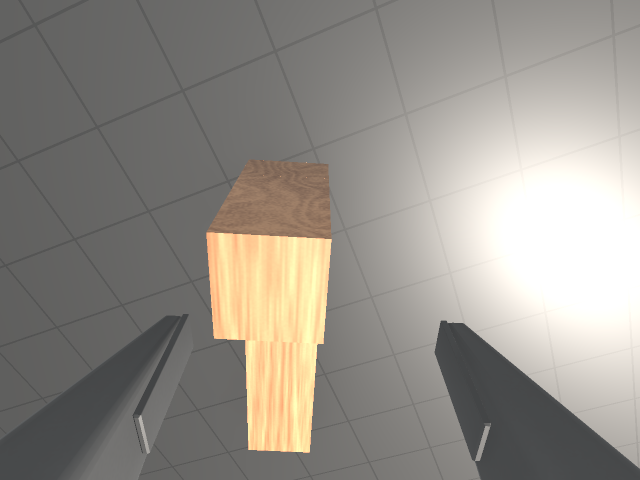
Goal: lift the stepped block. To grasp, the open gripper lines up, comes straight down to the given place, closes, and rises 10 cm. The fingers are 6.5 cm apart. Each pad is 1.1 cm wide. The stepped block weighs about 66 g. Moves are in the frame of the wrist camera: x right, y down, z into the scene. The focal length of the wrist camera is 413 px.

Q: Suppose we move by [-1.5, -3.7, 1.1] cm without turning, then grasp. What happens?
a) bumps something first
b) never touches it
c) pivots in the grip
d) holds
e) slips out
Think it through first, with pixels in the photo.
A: Open fingertips: [153, 195] and [376, 201]
Their height above the table: 3.6 cm
Way in: clear.
The fingers overlap it by 2.6 cm from their tips.
Width at the pads: 2.8 cm
Once gripped, the pads press on it head-on.
Weight: about 66 g
Center of mass: [281, 303], 4.7 cm horizontally from the middle of where it's gripped
The pads can hold that.
Answer: d

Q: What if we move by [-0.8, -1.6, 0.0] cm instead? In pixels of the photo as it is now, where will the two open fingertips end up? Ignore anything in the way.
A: [161, 270] and [406, 277]

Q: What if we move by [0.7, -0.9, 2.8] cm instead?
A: [239, 285] and [434, 290]

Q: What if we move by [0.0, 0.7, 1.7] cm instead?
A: [208, 340] and [421, 346]

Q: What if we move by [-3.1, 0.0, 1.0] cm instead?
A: [94, 322] and [319, 328]
